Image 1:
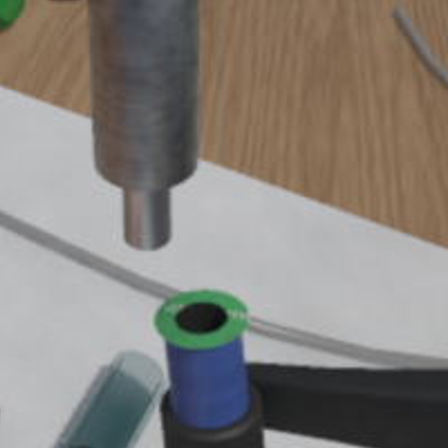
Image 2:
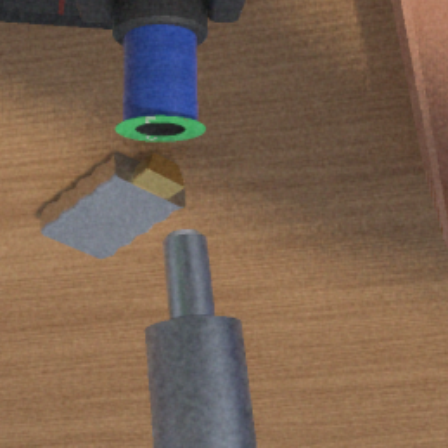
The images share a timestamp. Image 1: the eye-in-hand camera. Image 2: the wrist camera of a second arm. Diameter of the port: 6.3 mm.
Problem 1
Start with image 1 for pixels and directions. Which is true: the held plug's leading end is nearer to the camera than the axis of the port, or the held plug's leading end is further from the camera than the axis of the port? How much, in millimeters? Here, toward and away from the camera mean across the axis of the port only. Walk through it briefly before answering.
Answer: Image 1: leading end at [147, 240], port at [201, 318]
Image 2: leading end at [183, 233], port at [160, 129]
Let g be the gap along the axis, d the offset away from image 1's camera, and s the offset to the right in image 1
s ≈ -5.2 mm
In image 1 it looks 8.8 mm out along the axis: 0.81 g + 0.59 d + 0.01 s = 8.8
In image 2 it looks 2.8 mm across the axis (right is positive): -0.95 d - 0.32 s = 2.8
Solving: g = 11.8 mm, d = -1.2 mm
Final answer: 1.2 mm nearer
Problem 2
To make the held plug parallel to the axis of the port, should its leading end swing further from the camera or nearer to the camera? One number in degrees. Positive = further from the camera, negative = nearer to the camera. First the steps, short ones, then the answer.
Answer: If it were straight, the held plug would be seen about 57° from end-on
It's seen about 51° from end-on
Its rear end leans 57 - 51 = 6° nearer to the camera, so its leading end points further from the camera
Final answer: -6
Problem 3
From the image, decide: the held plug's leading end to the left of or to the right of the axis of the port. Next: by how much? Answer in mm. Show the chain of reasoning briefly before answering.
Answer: Leading end at [147, 240], port at [201, 318]
Gap along the axis ≈ 11.9 mm
Pushed straight in, it lands at [157, 328]
Its miss has a component of 44.5 px to the left
Scale that way ≈ 8.62 px/mm
Offset = 44.5 / 8.62 = 5.2 mm
Final answer: 5.2 mm left
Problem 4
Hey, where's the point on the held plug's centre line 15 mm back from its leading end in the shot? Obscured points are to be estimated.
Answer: [145, 129]
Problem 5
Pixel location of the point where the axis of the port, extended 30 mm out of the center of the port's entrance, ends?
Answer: [178, 85]
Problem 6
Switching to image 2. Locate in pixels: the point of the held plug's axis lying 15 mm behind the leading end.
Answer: [196, 362]
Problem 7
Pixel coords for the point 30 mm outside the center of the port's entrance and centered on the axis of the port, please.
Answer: [161, 392]
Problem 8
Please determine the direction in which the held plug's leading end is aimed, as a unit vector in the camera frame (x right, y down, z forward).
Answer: [-0.07, -0.87, 0.49]
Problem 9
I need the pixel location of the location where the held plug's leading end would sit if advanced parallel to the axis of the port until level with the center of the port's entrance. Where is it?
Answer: [182, 139]
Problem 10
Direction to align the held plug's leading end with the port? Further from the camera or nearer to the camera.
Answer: nearer
